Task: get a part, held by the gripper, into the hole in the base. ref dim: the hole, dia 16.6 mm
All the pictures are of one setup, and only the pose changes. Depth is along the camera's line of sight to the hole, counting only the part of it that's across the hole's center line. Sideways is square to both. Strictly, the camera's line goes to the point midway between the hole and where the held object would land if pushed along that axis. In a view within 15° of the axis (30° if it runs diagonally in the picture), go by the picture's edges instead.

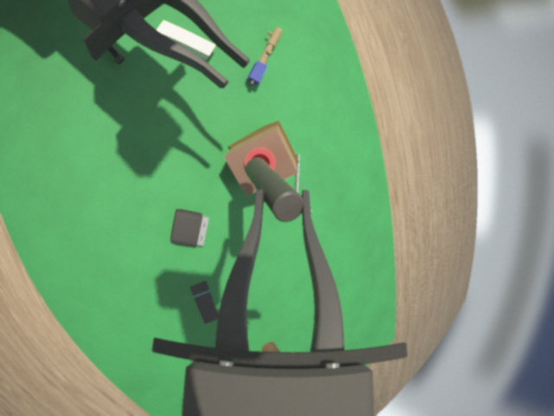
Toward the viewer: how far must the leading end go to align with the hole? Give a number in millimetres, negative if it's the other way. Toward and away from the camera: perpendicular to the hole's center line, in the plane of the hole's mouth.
-4.4
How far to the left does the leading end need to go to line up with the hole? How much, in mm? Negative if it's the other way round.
-2.0
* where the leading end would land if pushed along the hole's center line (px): (259, 158)

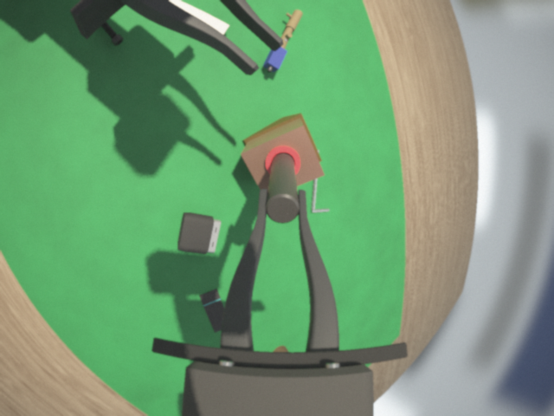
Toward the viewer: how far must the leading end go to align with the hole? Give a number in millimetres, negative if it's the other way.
-0.1
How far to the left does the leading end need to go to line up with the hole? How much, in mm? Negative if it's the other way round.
0.0
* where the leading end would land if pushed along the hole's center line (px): (283, 163)
